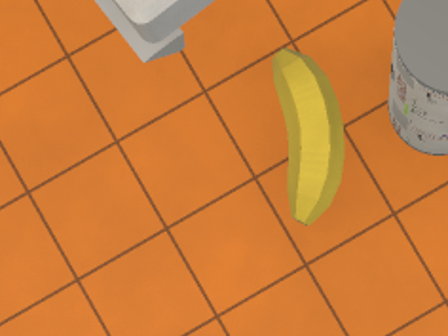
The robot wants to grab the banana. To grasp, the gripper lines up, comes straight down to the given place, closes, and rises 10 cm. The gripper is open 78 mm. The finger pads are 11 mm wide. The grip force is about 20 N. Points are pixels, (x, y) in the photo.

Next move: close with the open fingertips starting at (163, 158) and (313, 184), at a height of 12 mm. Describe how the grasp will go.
A finger hits the banana on the way in.
